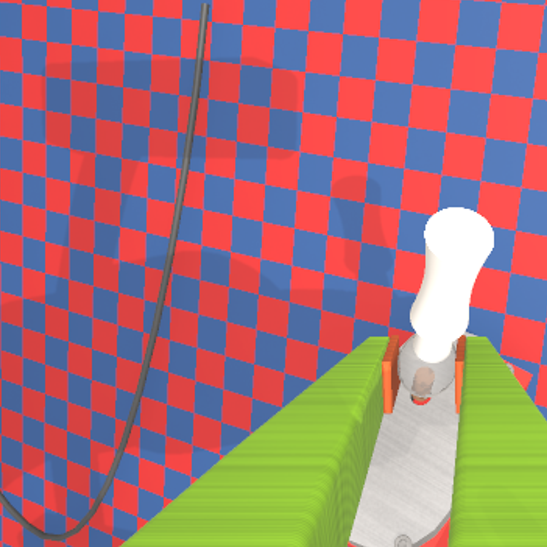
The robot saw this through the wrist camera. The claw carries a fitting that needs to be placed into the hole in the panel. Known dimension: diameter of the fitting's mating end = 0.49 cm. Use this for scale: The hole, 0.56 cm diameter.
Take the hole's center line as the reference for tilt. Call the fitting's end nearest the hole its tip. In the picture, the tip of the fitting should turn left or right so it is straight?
right

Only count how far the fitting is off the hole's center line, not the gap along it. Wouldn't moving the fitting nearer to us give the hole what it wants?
No
